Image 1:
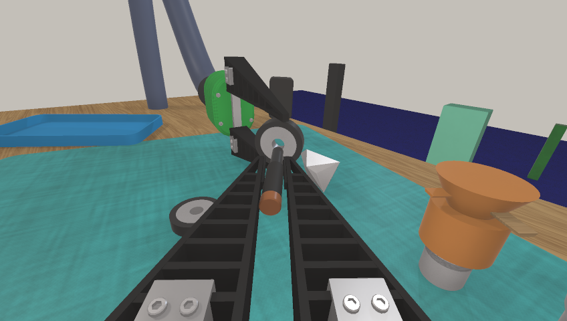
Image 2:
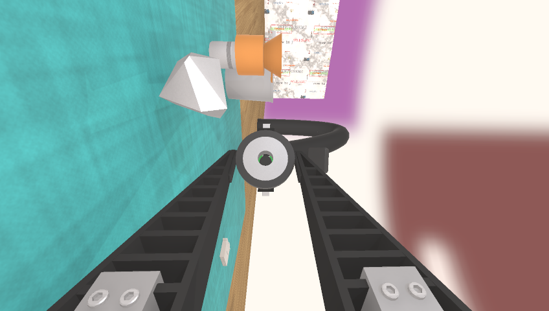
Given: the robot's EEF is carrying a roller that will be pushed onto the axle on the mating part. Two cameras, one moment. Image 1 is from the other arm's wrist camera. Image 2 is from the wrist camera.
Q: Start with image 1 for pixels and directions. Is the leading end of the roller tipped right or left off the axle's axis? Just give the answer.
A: Left
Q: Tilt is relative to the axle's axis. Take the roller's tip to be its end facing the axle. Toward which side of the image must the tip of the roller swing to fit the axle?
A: Right
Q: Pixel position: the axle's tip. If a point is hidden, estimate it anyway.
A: (277, 151)
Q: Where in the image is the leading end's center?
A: (278, 144)
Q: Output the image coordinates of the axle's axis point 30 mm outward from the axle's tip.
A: (280, 137)
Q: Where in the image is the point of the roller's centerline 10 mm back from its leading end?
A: (280, 140)
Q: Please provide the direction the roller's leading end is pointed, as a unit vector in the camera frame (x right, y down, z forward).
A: [-0.20, 0.44, -0.88]
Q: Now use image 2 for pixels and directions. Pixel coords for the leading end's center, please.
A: (265, 161)
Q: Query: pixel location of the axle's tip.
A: (265, 160)
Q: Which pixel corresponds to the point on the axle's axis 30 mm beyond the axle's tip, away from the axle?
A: (265, 159)
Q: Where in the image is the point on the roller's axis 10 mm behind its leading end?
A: (265, 158)
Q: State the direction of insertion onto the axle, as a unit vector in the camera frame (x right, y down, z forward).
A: [-0.06, 0.06, 1.00]
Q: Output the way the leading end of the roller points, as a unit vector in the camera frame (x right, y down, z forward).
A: [-0.05, 0.23, 0.97]
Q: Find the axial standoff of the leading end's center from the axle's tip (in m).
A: 0.0137
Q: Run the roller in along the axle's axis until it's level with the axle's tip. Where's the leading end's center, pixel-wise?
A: (265, 161)
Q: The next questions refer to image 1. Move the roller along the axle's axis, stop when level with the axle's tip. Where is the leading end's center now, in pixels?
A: (276, 151)
